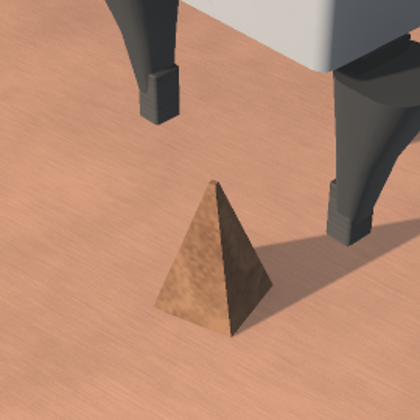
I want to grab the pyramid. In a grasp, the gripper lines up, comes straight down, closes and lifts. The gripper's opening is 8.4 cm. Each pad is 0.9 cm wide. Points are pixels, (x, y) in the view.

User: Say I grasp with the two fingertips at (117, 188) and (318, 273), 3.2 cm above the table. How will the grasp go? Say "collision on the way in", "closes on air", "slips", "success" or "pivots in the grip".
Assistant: success
